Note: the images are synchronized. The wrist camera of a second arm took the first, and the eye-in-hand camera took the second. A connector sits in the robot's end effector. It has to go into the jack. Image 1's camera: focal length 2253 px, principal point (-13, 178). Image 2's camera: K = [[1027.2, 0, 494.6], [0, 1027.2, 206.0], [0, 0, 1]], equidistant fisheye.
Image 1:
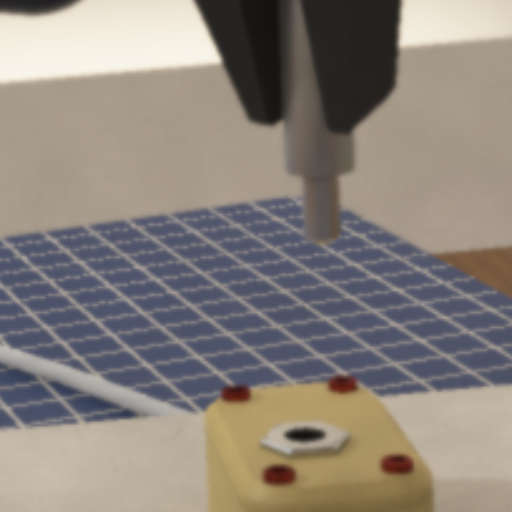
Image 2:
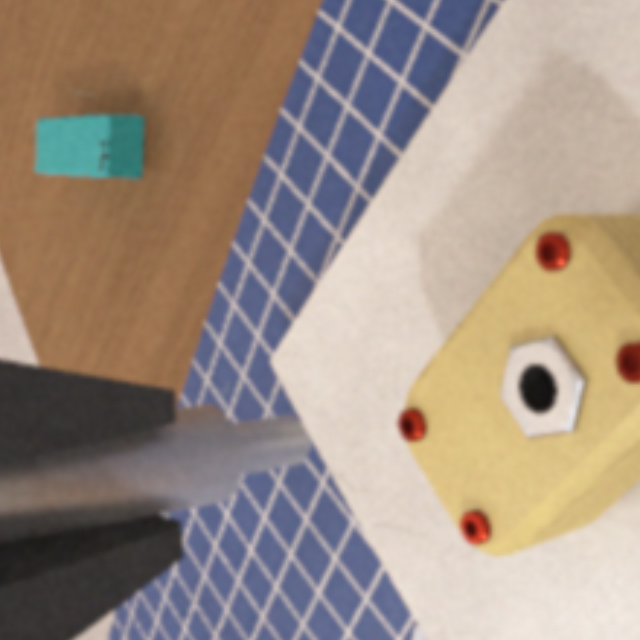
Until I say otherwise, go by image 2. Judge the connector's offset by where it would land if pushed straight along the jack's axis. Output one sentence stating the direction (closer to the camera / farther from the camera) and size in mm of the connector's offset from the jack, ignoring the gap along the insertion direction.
The connector is 13.0 mm farther from the camera.
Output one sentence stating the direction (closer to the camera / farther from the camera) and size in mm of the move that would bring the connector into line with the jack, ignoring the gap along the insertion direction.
Move it 13.0 mm closer to the camera.
